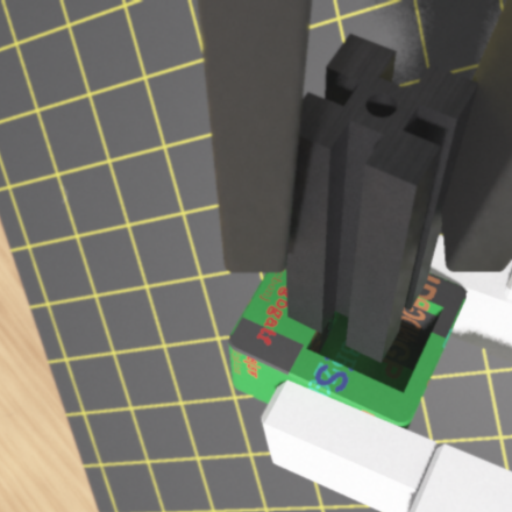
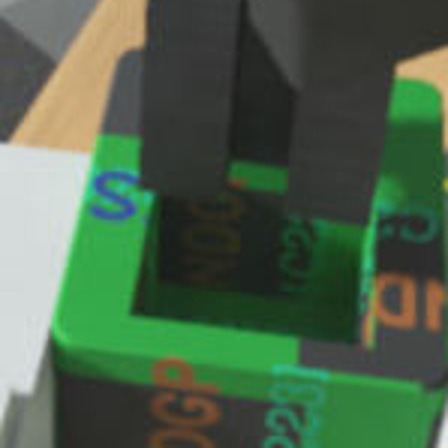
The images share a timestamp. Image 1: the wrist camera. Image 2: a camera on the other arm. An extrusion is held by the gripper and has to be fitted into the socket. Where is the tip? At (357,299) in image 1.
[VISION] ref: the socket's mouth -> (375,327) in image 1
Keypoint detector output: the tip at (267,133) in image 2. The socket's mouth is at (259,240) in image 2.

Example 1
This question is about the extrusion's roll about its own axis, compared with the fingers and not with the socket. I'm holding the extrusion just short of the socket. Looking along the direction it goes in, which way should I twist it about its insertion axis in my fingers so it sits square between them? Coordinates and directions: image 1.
Counterclockwise
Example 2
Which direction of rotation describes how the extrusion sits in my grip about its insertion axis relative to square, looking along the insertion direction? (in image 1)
Clockwise
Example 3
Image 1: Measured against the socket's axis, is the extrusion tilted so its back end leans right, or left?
Left
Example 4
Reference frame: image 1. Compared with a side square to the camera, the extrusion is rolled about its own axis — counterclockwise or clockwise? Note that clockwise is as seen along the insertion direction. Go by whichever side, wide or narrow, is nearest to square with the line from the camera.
Clockwise
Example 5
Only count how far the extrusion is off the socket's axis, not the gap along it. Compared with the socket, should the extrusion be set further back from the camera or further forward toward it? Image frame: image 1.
Further forward
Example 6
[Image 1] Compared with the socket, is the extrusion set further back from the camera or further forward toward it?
Further back
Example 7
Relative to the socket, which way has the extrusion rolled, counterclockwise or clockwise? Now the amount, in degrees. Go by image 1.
3° clockwise
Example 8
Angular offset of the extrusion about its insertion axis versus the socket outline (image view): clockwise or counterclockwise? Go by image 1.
clockwise
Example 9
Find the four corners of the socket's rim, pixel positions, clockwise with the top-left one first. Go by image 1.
(349,267), (443,307), (403,393), (306,348)
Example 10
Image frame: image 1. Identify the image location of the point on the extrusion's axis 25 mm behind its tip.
(366,225)
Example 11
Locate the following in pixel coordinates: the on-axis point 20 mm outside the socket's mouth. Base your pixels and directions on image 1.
(389,279)
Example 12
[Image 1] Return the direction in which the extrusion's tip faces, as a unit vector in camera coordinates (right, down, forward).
[0.02, 0.45, 0.89]
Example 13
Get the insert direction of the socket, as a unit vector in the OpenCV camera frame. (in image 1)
[-0.02, 0.43, 0.90]
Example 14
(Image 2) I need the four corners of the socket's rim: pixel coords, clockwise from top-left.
(161,146), (377,172), (373,348), (128,316)
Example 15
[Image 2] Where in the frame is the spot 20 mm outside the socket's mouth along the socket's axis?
(277,76)
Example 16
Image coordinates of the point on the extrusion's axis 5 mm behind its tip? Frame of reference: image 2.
(272,90)
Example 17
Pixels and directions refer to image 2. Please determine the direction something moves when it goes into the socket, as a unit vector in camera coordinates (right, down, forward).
[-0.04, 0.80, 0.60]
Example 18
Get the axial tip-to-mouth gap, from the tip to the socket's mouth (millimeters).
8.8
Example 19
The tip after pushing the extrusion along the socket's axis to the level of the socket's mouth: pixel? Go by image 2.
(260,201)
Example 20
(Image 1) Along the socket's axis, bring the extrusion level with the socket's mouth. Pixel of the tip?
(353,319)
